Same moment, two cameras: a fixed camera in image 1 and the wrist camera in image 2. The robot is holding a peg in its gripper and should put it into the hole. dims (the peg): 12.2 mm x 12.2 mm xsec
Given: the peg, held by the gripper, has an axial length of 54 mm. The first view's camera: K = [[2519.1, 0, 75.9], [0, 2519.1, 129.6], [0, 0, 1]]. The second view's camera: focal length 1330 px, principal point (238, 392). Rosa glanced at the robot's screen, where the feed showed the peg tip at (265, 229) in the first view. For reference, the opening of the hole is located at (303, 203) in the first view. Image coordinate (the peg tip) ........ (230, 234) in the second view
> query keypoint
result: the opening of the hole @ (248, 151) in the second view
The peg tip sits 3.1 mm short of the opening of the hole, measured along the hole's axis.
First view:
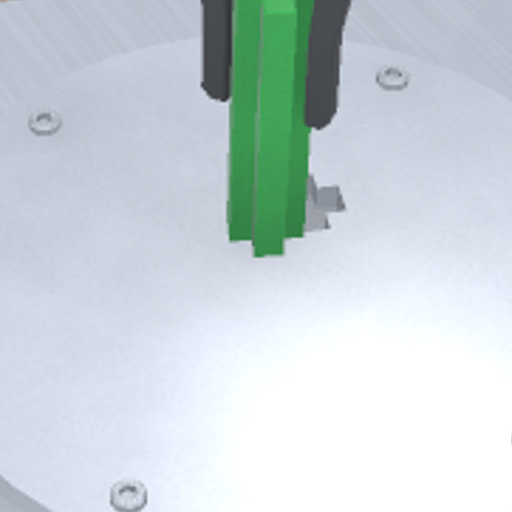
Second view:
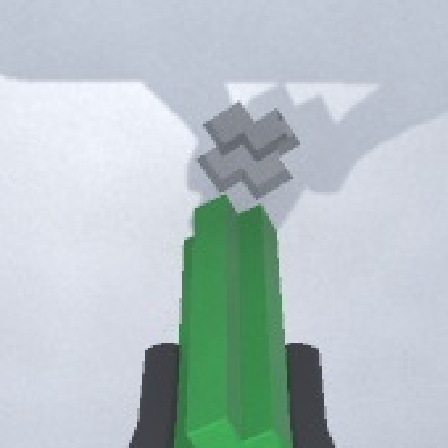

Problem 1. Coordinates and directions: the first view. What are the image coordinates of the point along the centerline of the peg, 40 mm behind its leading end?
(272, 53)
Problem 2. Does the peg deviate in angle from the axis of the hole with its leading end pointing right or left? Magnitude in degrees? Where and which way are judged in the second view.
left, 1 degree
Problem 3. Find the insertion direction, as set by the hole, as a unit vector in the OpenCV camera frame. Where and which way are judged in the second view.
[0.01, -0.53, 0.85]
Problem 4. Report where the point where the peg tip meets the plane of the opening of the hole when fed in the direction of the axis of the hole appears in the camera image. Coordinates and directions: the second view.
(230, 225)
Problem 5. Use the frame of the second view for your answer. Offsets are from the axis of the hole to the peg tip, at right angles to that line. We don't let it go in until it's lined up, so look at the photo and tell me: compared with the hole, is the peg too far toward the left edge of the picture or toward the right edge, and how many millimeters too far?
Toward the left edge, 2 mm
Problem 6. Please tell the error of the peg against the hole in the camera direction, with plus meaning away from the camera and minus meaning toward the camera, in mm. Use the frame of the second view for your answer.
+11 mm
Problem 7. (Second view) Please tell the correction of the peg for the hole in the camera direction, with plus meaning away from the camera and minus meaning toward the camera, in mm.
-11 mm
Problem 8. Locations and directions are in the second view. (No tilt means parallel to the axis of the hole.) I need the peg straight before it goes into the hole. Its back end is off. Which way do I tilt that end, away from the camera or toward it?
Toward the camera.
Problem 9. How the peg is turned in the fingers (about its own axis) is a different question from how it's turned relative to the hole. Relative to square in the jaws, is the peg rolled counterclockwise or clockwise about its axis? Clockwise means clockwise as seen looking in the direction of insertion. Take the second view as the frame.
counterclockwise
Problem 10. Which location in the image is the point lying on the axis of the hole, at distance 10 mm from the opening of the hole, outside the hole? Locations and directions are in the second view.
(247, 179)
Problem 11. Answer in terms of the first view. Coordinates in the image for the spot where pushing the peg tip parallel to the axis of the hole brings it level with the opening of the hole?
(264, 242)
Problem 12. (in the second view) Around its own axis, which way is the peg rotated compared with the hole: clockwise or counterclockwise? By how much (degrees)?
clockwise, 6 degrees
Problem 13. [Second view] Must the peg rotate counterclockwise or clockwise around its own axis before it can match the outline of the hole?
counterclockwise
